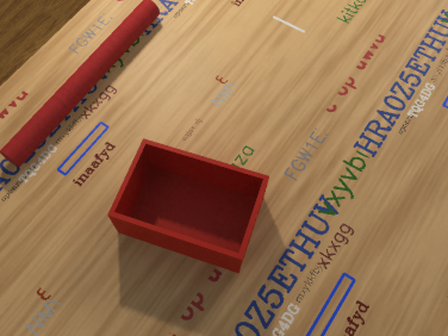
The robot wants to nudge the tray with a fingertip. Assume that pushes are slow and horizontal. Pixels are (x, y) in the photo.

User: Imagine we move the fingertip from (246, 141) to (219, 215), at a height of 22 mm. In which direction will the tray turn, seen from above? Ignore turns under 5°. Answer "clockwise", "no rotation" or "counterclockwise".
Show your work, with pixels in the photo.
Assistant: In the photo, it goes mostly down.
The center of mass is at (191, 207).
The push's line passes right of the center of mass.
Pushing down, right of the center of mass, turns it clockwise.
Answer: clockwise
